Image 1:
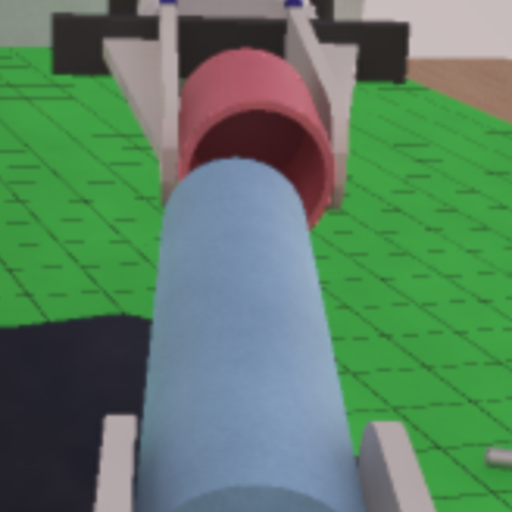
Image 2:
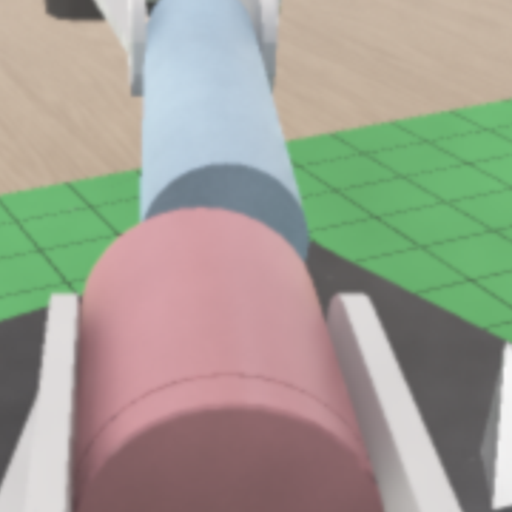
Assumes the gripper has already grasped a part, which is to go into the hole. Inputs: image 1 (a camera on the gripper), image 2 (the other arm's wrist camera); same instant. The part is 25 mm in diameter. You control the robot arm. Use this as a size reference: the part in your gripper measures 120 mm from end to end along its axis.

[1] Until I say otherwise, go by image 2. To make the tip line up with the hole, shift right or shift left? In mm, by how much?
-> 5 mm left
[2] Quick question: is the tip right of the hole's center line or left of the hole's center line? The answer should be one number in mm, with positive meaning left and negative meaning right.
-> -5
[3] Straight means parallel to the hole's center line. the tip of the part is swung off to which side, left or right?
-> left
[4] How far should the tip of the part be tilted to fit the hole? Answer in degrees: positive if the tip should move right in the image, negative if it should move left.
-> +2°
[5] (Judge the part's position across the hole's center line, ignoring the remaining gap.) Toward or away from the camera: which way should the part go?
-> Toward the camera
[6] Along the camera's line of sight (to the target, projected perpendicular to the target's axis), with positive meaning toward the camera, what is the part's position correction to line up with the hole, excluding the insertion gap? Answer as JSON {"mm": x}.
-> {"mm": 2}
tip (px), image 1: (234, 228)
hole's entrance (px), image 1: (256, 177)
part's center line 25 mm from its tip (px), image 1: (236, 276)
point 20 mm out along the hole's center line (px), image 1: (263, 207)
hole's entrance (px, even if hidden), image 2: (198, 316)
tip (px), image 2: (224, 242)
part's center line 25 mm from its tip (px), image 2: (216, 182)
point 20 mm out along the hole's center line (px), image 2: (190, 253)
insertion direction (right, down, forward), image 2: [0.00, 0.38, -0.92]
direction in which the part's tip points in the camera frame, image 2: [-0.03, 0.39, -0.92]
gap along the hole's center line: 28 mm
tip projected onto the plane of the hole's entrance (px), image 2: (240, 326)
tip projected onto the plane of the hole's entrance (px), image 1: (227, 183)
